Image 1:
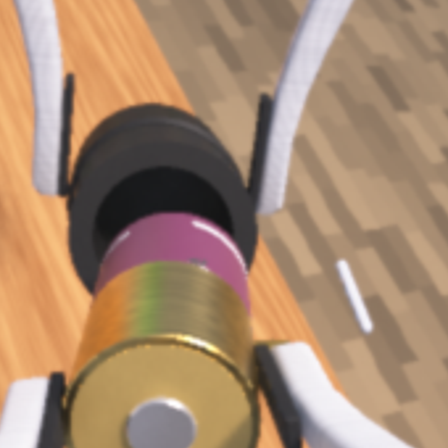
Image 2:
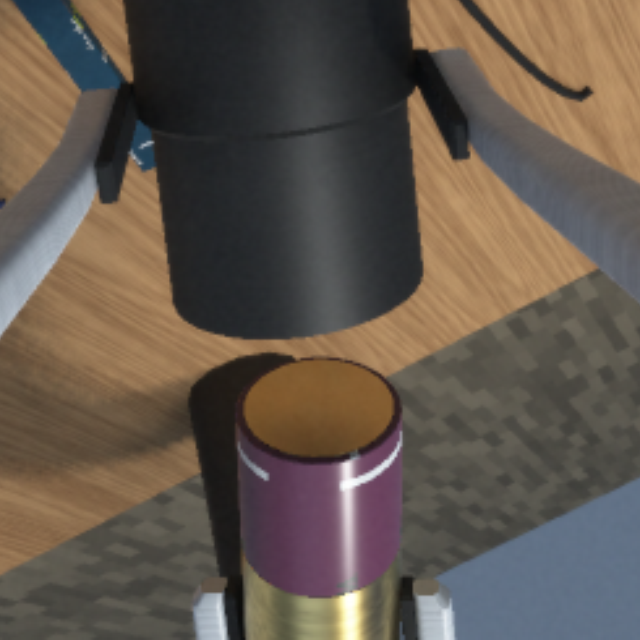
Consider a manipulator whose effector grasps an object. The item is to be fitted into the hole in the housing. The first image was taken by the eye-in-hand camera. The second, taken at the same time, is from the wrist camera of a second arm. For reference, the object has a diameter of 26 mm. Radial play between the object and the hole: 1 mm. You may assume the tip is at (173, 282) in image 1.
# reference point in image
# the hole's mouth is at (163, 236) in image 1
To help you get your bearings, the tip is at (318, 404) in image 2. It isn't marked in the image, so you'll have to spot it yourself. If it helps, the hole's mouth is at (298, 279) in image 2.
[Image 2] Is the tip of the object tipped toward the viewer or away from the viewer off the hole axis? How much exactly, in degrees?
7° toward
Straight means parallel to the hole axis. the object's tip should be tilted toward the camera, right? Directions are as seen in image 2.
no
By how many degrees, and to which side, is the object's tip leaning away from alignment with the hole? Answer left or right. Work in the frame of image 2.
5 degrees, right
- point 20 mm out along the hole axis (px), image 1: (169, 261)
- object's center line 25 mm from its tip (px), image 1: (168, 343)
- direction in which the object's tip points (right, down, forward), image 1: [-0.03, -0.36, 0.93]
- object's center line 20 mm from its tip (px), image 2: (320, 512)
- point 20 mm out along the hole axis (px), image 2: (312, 403)
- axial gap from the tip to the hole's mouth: 22 mm
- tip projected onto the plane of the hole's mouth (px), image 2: (303, 269)
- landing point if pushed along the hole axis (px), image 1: (167, 252)
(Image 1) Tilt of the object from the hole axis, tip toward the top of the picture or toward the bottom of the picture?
up
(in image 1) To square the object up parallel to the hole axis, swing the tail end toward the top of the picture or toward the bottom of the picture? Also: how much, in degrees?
6° up
